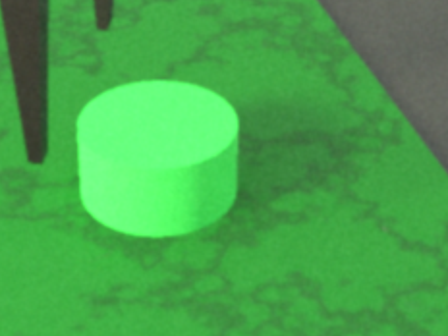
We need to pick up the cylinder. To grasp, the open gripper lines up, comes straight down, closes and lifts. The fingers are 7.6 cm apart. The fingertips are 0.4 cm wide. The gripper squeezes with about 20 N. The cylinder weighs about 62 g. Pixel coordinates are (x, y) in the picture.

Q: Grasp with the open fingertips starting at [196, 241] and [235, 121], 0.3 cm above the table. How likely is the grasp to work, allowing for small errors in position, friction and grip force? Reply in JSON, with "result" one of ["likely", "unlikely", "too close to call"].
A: {"result": "unlikely"}
